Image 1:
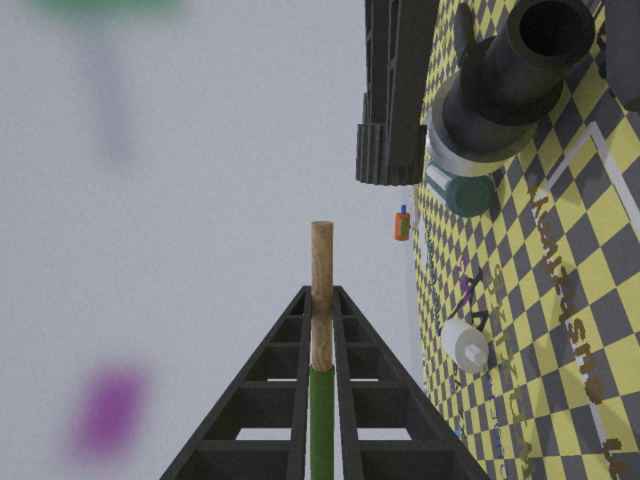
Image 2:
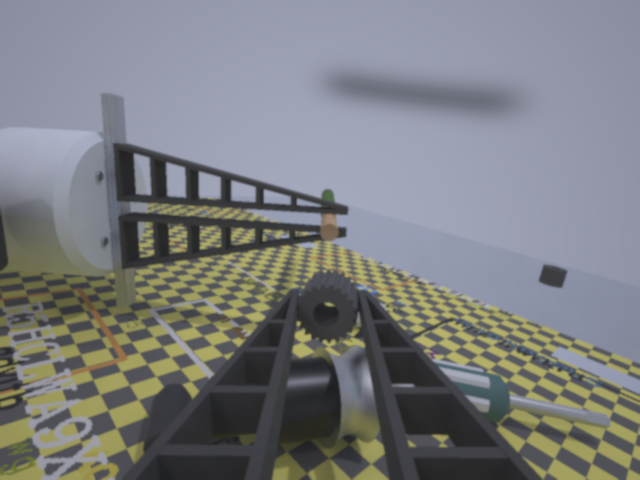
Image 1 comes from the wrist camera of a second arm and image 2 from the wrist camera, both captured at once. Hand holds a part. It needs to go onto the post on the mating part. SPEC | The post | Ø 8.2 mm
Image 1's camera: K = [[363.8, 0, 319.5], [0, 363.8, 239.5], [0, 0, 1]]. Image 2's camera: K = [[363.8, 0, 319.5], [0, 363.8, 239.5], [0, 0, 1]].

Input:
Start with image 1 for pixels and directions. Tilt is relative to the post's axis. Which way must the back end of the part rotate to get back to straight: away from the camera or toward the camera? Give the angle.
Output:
Away from the camera, 7°

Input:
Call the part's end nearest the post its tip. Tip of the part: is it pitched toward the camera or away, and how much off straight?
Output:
Away, 7°

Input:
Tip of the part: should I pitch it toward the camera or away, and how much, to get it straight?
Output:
Toward, 7°

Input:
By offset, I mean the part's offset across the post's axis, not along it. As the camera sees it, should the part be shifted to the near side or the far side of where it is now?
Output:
the near side

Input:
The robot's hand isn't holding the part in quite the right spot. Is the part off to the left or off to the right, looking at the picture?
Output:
It's off to the right.
